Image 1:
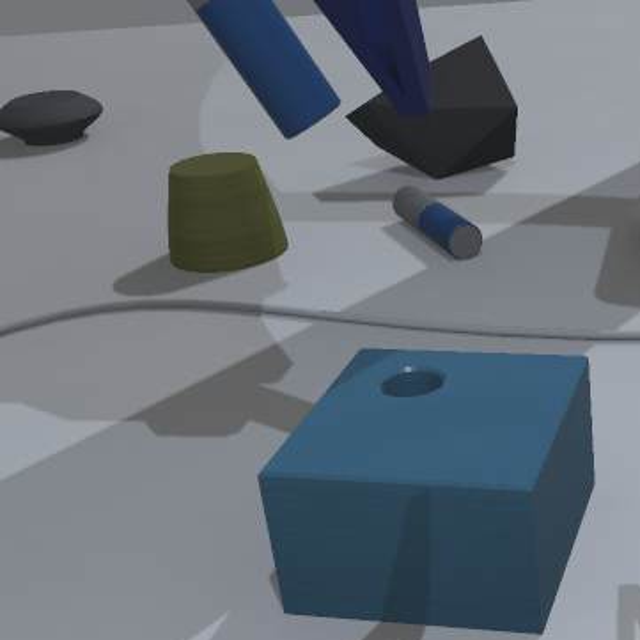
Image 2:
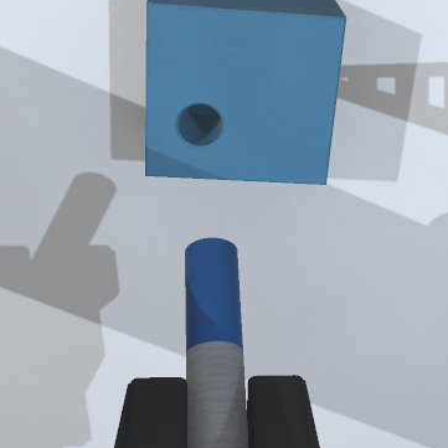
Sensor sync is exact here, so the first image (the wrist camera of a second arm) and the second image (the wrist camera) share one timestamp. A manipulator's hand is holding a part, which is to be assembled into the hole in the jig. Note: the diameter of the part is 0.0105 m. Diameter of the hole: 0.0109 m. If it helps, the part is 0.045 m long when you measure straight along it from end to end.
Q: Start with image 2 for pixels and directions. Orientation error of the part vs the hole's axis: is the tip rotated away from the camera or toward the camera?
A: toward
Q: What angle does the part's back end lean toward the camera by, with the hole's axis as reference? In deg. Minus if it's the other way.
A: -29
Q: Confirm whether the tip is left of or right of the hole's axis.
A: right
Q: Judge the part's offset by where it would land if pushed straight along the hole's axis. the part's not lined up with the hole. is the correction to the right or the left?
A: to the left
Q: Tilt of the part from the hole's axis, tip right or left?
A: left
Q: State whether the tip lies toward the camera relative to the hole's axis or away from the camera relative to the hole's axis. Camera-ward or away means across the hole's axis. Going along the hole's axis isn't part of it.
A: away
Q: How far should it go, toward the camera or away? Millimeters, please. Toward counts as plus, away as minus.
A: +9.3 mm
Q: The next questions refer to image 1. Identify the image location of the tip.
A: x=314, y=121
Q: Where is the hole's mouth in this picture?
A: x=411, y=381
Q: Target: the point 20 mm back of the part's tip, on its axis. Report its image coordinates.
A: x=234, y=6
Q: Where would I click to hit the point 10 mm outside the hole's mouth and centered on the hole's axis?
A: x=404, y=328
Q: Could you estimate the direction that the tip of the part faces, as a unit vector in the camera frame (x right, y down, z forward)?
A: [0.52, 0.77, 0.37]
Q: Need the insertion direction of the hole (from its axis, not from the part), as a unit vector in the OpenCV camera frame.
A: [0.05, 0.88, 0.47]
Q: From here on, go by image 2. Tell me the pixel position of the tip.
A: x=211, y=250
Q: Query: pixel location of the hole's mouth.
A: x=200, y=126
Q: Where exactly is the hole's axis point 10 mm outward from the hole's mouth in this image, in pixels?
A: x=199, y=141
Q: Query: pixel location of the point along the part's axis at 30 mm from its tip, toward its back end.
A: x=216, y=392
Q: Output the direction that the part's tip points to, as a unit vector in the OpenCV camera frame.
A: [-0.08, -0.83, 0.56]
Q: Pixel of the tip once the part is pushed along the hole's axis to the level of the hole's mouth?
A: x=212, y=161
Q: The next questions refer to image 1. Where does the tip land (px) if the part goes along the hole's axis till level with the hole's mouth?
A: x=354, y=387
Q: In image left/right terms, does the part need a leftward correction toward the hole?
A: No
